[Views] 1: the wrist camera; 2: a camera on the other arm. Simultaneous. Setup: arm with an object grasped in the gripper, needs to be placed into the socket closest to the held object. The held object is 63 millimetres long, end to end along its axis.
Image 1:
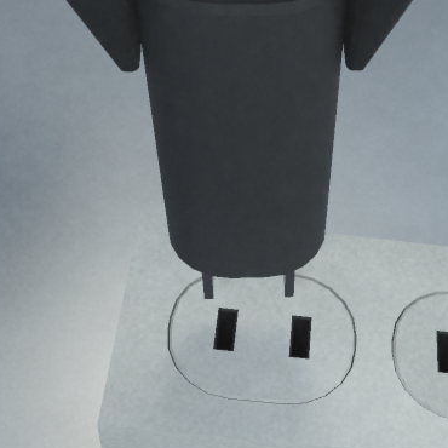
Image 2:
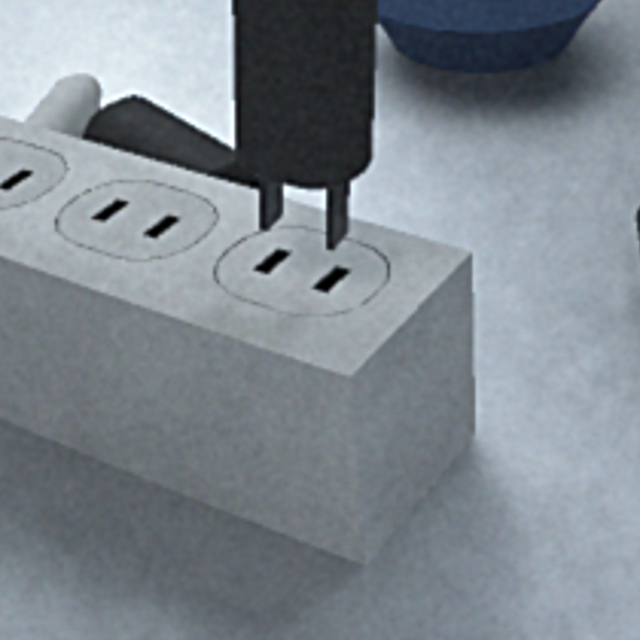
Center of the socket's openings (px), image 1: x=263, y=333
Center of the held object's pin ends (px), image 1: x=248, y=282
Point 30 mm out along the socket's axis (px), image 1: x=278, y=227
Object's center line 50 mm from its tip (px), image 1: x=243, y=44
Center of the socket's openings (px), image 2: x=301, y=270
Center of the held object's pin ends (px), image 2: x=304, y=232
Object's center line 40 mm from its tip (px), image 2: x=304, y=25
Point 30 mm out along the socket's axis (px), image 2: x=290, y=121
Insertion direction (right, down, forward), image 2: [-0.04, 0.86, 0.51]
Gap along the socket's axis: 10.4 mm
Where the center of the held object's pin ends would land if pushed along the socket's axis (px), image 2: x=308, y=283
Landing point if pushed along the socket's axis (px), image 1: x=245, y=316
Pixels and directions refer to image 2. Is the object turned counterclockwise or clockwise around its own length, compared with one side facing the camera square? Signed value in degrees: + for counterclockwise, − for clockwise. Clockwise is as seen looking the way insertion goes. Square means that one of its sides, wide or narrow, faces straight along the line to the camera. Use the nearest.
-27
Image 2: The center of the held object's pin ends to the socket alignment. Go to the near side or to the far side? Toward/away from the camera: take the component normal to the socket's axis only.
Far side
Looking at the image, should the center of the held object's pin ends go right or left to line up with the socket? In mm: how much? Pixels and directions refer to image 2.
Left, 1.0 mm
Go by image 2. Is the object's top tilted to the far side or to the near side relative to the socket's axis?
Near side
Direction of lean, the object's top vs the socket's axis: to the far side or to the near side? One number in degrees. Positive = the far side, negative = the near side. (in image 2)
-3
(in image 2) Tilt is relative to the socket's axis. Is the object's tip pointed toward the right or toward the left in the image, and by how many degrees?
Toward the left, 3°
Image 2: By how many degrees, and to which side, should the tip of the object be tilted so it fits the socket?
3° to the right
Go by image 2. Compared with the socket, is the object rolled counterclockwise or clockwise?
Counterclockwise
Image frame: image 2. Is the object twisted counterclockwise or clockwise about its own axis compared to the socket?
Counterclockwise
